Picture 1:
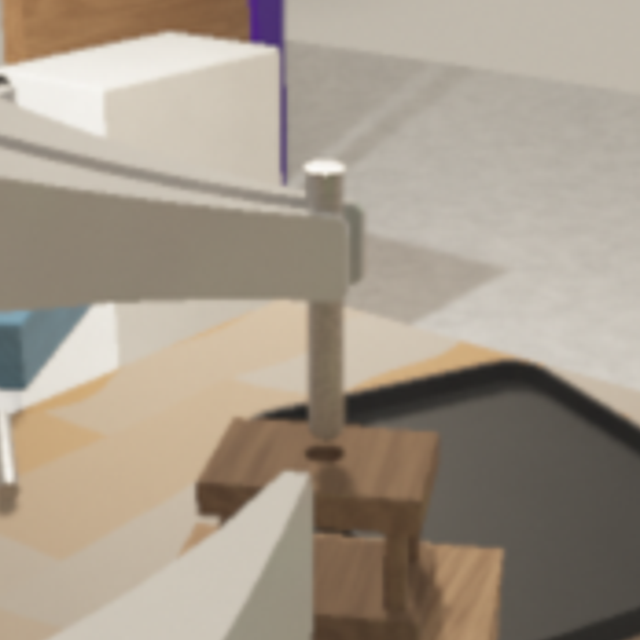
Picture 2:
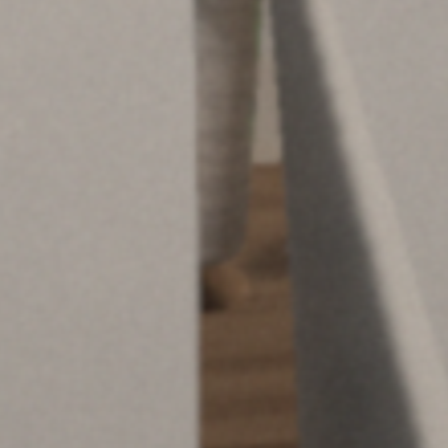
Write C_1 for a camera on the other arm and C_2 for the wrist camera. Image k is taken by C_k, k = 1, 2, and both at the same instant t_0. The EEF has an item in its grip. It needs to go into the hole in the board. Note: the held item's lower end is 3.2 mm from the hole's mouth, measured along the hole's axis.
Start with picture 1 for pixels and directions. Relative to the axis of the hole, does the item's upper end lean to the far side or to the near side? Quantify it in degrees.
near side, 0.1 deg
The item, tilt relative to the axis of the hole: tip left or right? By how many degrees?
left, 0.2 deg
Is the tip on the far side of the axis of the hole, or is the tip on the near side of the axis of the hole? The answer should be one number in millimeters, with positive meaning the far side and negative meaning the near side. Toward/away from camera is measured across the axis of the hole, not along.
-0.1
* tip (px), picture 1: (326, 439)
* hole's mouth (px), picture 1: (324, 453)
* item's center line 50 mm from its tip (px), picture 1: (325, 204)
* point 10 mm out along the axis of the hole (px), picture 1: (324, 409)
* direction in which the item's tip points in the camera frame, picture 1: [0.00, 0.94, 0.33]
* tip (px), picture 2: (207, 259)
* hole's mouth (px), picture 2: (204, 285)
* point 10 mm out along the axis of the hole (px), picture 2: (210, 207)
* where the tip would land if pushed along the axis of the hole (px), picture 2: (205, 283)
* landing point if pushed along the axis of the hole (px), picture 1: (326, 453)
